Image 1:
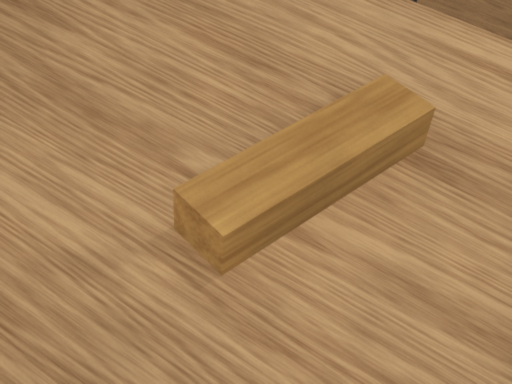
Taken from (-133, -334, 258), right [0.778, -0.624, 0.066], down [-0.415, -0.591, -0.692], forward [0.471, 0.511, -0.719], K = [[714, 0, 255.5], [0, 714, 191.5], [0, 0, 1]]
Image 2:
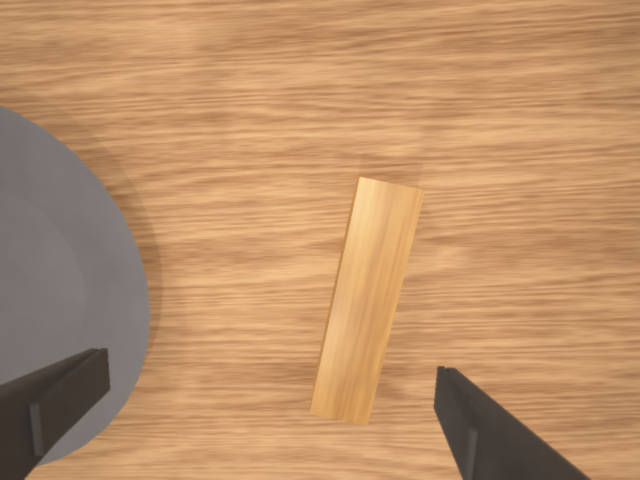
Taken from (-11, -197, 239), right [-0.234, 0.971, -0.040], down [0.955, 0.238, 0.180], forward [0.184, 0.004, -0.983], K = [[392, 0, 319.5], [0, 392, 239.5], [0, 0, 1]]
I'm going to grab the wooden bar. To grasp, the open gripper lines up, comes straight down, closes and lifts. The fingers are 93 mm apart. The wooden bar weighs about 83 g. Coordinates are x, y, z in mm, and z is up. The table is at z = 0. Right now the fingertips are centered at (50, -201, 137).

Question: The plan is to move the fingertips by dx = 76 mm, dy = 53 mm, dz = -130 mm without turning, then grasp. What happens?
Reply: It's held firmly, and lifts cleanly.

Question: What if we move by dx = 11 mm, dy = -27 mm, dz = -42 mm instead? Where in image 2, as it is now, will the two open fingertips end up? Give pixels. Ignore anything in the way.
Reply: (100, 325) and (334, 337)

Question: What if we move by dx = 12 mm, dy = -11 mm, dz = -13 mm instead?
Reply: (93, 375) and (379, 390)

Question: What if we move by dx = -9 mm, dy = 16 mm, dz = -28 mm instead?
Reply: (201, 316) and (465, 329)
